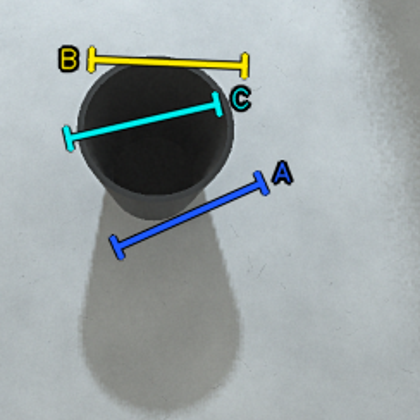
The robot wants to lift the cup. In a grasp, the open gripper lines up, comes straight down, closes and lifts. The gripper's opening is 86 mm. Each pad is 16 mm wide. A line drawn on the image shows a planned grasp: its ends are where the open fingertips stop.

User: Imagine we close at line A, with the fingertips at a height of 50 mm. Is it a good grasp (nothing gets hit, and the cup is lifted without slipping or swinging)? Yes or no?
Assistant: No
